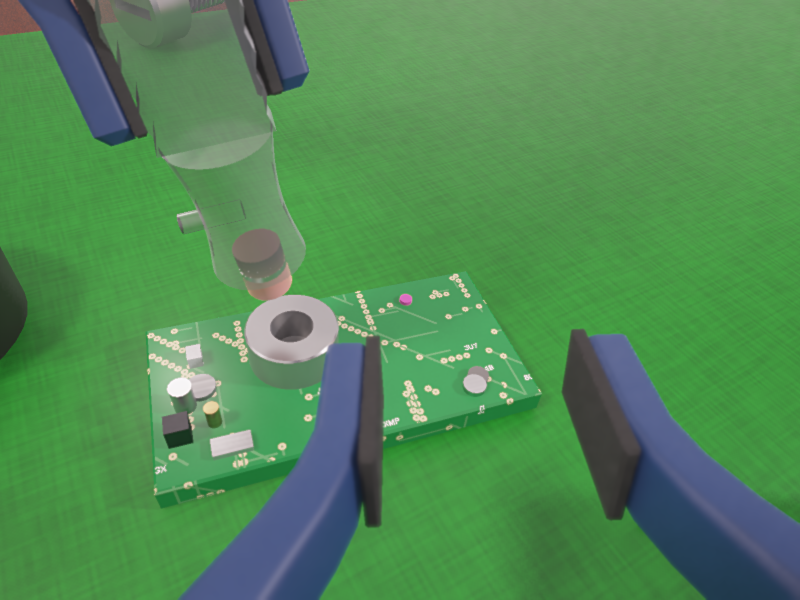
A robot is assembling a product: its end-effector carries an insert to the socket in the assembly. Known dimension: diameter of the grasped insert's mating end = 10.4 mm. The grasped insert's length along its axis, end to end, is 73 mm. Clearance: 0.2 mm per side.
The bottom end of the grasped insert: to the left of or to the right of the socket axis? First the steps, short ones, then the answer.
Tip at [270, 284], socket at [291, 326]
Gap along the axis ≈ 14.6 mm
Pushed straight in, it lands at [275, 326]
Its miss has a component of 16.5 px to the left
Scale that way ≈ 4.07 px/mm
Offset = 16.5 / 4.07 = 4.1 mm
=> left
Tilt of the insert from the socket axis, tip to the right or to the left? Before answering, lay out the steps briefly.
Tip at [270, 284]
50 mm back along its center line: [198, 86]
If it were straight, that would be at [244, 72]
The difference has a component of 46.2 px to the left
At about 6.11 px/mm, that's 46.2 / 6.11 = 7.6 mm
Its top leans asin(7.6 / 50) = 9° that way, so its tip points to the right
=> right
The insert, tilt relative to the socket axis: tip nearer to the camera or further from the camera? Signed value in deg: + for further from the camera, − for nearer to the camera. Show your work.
If it were straight, the insert would be seen about 47° from end-on
It's seen about 44° from end-on
Its top leans 47 - 44 = 3° nearer to the camera, so its tip points further from the camera
=> 3
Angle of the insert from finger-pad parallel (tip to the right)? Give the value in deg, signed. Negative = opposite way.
2
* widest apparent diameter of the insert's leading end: 43 px
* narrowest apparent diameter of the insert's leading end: 30 px
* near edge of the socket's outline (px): [293, 342]
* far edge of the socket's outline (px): [289, 310]
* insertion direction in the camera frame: [-0.07, 0.71, 0.70]
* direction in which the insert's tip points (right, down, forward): [0.07, 0.64, 0.76]
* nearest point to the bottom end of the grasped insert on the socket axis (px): [287, 283]
